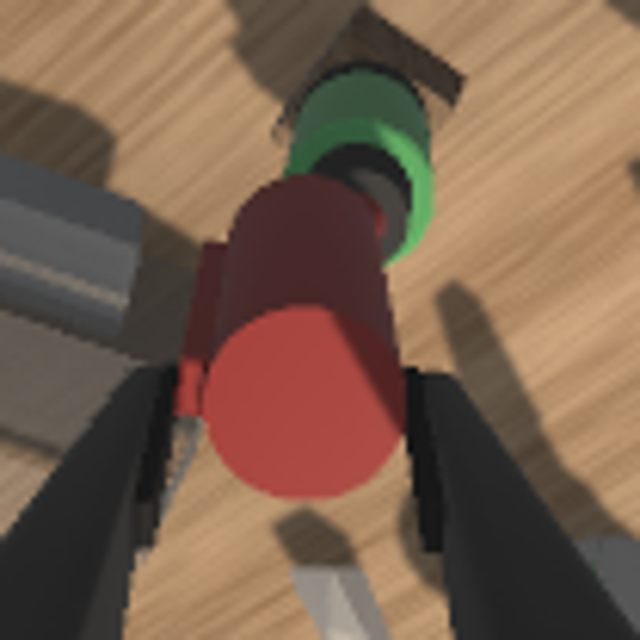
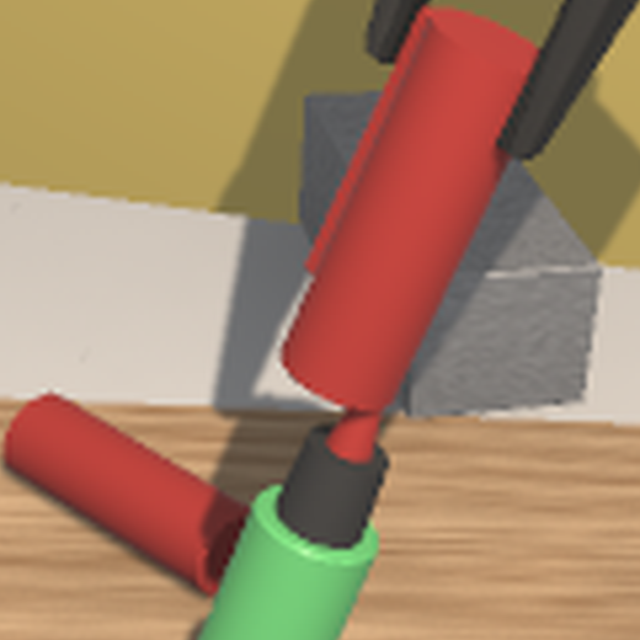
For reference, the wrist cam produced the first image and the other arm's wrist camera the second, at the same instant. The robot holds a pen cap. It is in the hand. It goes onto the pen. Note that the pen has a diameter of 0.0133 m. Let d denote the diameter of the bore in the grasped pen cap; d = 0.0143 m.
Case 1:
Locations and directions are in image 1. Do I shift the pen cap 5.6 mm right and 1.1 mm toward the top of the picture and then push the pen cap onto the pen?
No. Tilt the pen cap's back end 3 deg left, pivoting on its leading end. Then make that move, and slide it straight on.
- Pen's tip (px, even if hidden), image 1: (354, 239)
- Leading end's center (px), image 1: (303, 249)
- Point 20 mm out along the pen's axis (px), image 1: (351, 288)
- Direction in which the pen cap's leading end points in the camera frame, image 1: [0.00, -0.15, 0.99]
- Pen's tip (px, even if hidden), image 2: (370, 399)
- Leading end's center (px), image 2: (336, 375)
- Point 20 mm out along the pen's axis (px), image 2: (424, 272)
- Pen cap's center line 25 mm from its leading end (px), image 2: (409, 220)
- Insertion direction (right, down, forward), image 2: [-0.38, 0.83, 0.41]
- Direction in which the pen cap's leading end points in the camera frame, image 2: [-0.41, 0.81, 0.42]
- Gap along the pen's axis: 0.5 mm
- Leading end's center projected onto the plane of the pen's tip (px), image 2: (335, 378)
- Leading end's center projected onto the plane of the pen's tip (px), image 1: (303, 248)
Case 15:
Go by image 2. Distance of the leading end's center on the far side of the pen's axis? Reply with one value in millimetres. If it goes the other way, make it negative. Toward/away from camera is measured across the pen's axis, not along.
1.7
